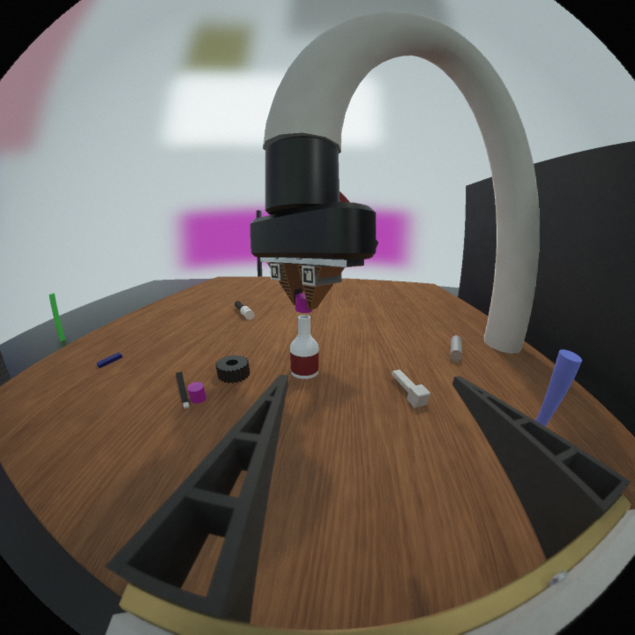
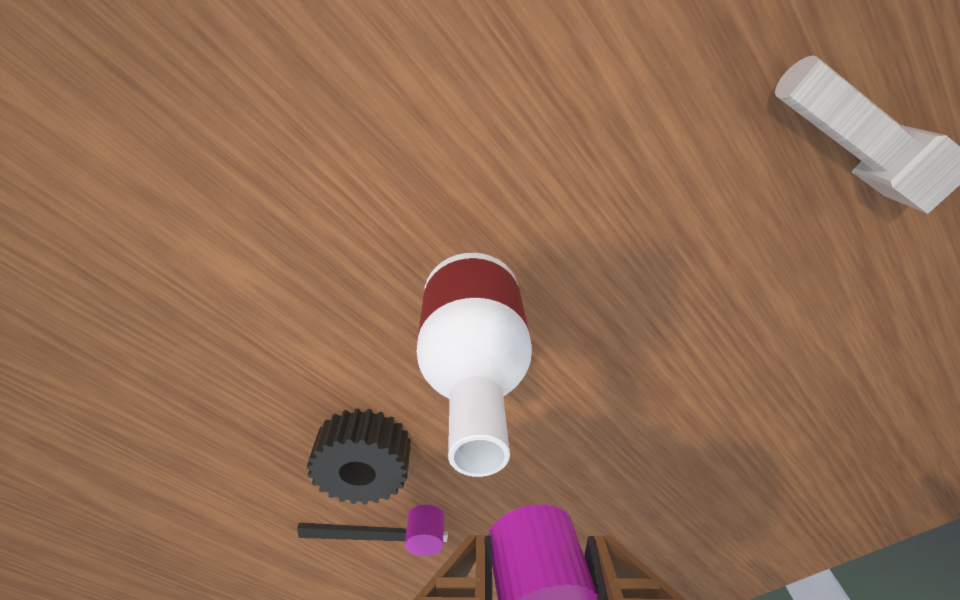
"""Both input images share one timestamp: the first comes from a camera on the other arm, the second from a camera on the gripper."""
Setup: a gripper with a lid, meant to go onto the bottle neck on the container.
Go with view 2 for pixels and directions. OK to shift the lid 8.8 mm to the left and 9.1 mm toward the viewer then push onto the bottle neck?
Not yet. Swing the lid's rear end 6 deg to the left, pivoting on its leading end. Then make that move, and slide it straight on.
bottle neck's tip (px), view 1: [304, 316]
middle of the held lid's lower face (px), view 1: [303, 309]
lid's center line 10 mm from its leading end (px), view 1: [304, 300]
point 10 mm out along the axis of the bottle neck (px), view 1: [304, 307]
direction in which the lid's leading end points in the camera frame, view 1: [-0.08, 0.91, 0.40]
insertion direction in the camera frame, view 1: [-0.01, 0.95, 0.32]
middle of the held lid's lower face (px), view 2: [530, 531]
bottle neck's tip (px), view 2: [479, 457]
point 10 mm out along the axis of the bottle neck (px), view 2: [481, 500]
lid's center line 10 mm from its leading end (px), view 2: [543, 583]
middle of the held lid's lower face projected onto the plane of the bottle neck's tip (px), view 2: [523, 481]
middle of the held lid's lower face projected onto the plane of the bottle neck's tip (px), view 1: [303, 320]
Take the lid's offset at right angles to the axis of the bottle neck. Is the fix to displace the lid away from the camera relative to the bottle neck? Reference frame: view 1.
Yes
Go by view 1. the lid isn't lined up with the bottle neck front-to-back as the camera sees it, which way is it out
forward, toward the camera
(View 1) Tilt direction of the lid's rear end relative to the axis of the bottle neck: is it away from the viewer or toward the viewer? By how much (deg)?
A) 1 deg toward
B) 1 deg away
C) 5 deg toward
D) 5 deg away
C
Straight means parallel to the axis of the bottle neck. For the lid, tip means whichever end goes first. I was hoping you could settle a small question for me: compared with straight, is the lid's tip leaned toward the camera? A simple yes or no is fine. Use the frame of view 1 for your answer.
No
